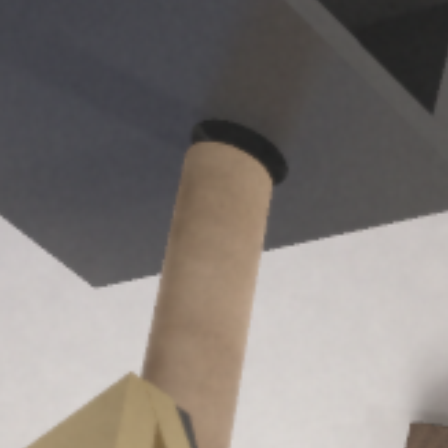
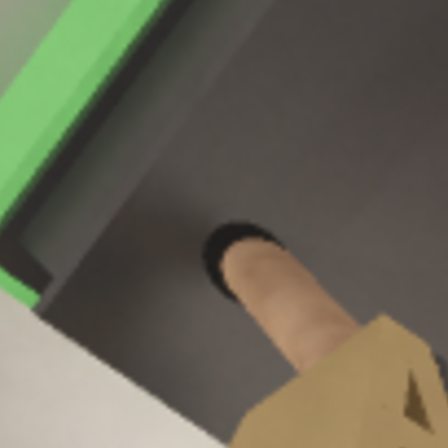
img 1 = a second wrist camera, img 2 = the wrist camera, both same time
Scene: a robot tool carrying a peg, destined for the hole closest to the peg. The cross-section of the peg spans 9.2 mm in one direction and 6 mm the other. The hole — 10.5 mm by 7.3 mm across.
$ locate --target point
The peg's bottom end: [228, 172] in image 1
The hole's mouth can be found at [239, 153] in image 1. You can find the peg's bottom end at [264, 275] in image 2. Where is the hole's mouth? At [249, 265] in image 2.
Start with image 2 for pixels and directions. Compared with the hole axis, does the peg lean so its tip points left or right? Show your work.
Tip at [264, 275]
10 mm back along its center line: [303, 320]
If it were straight, that would be at [313, 308]
The difference has a component of 8.7 px left
At about 10.72 px/mm, that's 8.7 / 10.72 = 0.8 mm
Its back end leans asin(0.8 / 10) = 5° that way, so its tip points right
Final answer: Right
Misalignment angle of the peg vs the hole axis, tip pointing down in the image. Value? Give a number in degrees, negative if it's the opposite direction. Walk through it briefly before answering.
Tip at [264, 275]
10 mm back along its center line: [303, 320]
If it were straight, that would be at [313, 308]
The difference has a component of 11.8 px down in the image
At about 11.12 px/mm, that's 11.8 / 11.12 = 1.1 mm
Its back end leans asin(1.1 / 10) = 6° that way, so its tip points up in the image
Final answer: -6
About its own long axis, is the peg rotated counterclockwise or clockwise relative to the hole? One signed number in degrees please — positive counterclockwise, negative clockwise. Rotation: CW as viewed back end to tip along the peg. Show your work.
Across its tip, its midline runs from [243, 300] to [284, 249]
Matched to the hole, that would run from [242, 299] to [285, 250]
So it's rolled about 2° counterclockwise
Final answer: 2
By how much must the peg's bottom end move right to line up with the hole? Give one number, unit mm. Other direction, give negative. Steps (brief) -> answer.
Tip at [264, 275], hole at [249, 265]
Gap along the axis ≈ 2.4 mm
Pushed straight in, it lands at [253, 268]
Its miss has a component of 4.2 px right
Scale that way ≈ 9.91 px/mm
Offset = 4.2 / 9.91 = 0.4 mm
Final answer: -0.4
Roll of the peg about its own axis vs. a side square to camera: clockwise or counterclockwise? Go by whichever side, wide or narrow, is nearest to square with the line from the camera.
Counterclockwise
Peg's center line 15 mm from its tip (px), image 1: [203, 308]
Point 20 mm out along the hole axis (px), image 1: [181, 341]
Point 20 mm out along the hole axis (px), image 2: [352, 333]
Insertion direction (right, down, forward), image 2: [-0.26, -0.28, 0.92]
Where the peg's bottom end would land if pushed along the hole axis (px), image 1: [235, 150]
